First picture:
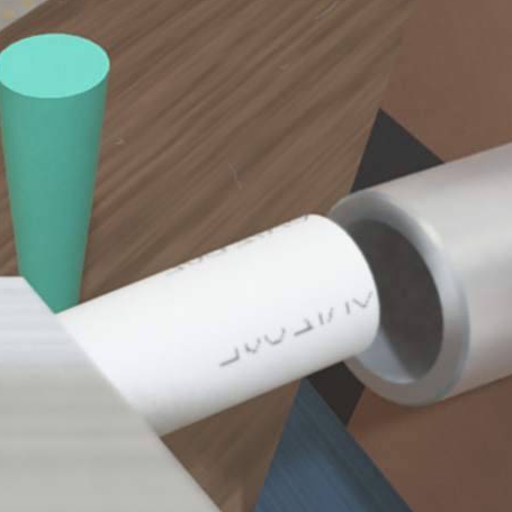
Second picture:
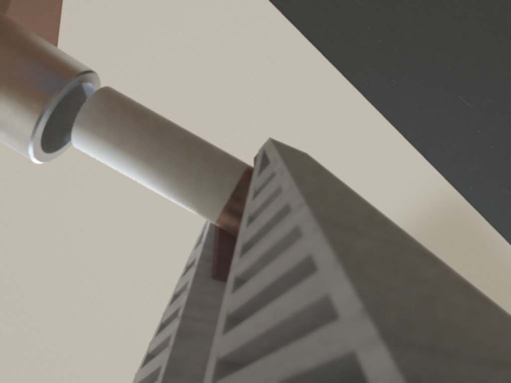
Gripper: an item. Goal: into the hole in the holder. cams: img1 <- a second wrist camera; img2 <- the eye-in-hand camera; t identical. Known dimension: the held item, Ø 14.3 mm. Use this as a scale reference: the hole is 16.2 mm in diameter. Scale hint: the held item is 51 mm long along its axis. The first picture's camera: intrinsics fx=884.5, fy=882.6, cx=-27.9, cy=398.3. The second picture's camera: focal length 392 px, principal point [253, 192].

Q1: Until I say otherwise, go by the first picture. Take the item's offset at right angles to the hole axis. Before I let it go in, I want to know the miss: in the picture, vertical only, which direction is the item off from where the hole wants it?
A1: Up
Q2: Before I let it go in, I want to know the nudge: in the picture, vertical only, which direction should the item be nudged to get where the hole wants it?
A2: Down
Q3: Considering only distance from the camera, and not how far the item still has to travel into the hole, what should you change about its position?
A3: Move it closer to the camera
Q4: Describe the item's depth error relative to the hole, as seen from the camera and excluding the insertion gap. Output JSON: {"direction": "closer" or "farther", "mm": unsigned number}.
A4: {"direction": "farther", "mm": 2.2}
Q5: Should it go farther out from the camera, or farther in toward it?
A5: Farther in toward the camera, 2.2 mm.
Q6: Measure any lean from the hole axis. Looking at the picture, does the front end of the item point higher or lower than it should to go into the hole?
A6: higher
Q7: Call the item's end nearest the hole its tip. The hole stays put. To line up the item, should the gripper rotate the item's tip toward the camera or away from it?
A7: Rotate the tip 3° away from the camera.
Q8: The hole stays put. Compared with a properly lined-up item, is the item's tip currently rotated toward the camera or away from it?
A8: The tip is rotated 3° toward the camera.
